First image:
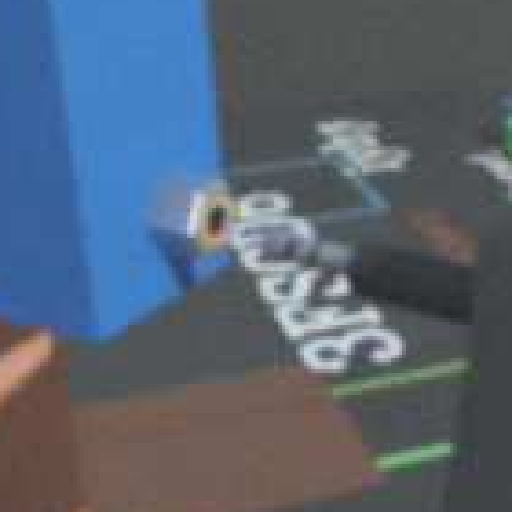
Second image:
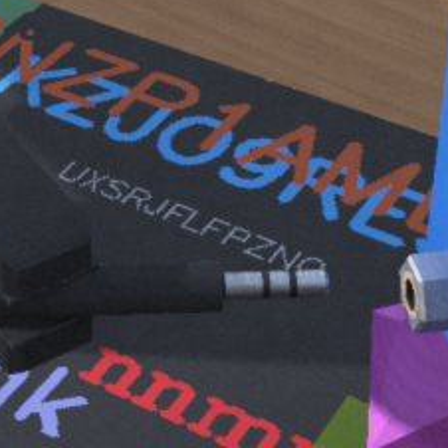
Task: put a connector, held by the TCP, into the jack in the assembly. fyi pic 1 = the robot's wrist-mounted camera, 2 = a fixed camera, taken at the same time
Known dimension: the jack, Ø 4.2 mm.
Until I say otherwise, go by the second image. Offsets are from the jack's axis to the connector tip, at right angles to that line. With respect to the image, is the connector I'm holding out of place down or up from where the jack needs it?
up
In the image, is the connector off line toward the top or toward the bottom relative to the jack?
Toward the top
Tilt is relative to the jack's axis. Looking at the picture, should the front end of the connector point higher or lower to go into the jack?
higher
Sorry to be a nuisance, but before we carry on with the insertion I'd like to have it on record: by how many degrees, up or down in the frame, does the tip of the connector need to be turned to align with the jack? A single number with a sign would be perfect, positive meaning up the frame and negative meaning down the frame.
+4°
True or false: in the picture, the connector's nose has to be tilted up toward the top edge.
True
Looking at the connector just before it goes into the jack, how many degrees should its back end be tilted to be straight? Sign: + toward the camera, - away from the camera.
+4°
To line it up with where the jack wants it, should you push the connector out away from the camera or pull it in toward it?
Pull in
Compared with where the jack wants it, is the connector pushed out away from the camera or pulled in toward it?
Pushed out
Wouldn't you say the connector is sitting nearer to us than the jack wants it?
No
